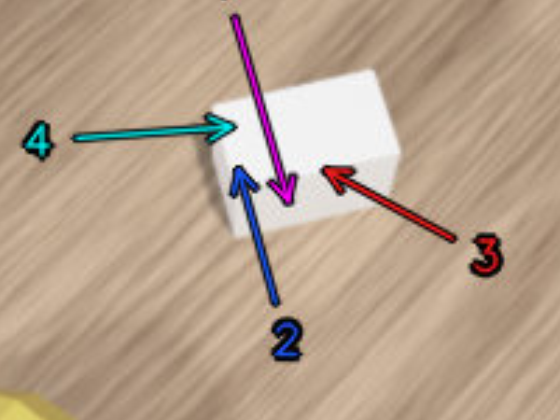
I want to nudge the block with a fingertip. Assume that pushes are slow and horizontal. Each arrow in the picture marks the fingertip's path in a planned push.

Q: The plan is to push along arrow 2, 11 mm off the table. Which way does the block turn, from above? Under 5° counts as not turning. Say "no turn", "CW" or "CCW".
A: CW
